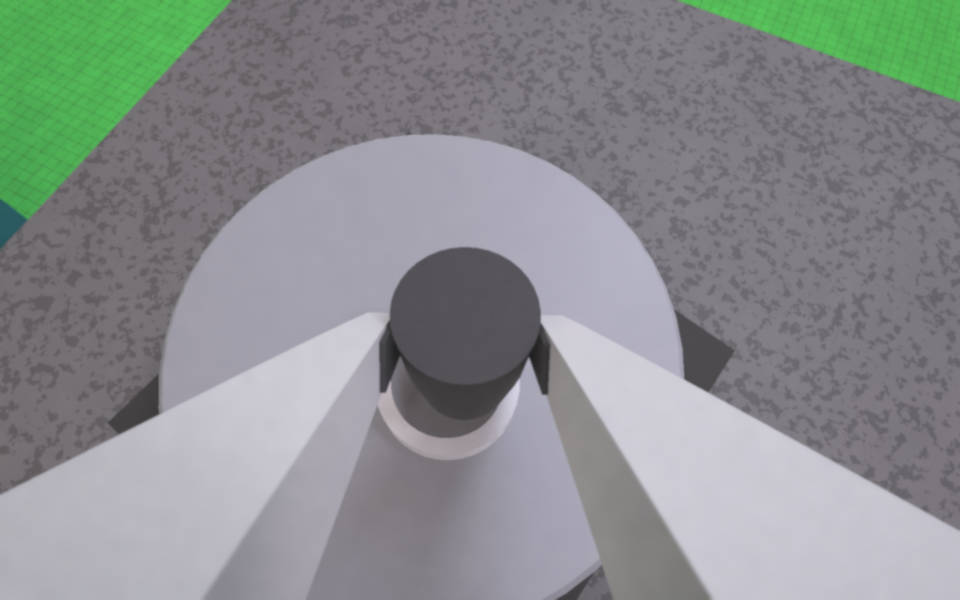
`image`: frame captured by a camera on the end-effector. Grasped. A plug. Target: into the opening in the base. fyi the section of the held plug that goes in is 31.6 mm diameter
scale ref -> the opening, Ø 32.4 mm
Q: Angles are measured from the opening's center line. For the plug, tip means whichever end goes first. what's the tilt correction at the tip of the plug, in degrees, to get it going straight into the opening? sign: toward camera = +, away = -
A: -3°
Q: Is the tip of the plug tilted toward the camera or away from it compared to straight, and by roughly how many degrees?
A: Toward the camera, 3°
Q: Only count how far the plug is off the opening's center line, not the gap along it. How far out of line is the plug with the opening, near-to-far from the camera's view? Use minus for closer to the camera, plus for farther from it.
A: +1 mm
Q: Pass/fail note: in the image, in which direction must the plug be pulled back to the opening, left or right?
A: Left
